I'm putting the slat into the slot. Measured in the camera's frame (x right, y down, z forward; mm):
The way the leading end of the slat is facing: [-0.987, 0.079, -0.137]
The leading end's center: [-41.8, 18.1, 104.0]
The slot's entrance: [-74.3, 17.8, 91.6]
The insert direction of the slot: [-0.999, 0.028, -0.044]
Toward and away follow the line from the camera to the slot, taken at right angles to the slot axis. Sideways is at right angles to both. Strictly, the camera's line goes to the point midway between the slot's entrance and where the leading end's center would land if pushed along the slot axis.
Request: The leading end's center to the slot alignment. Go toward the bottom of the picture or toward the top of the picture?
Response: down

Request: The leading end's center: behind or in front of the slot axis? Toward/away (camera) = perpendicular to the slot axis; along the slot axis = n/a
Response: behind

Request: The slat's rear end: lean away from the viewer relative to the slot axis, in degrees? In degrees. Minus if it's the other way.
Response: 5

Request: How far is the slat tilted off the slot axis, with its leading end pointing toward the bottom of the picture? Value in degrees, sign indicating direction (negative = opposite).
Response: 4
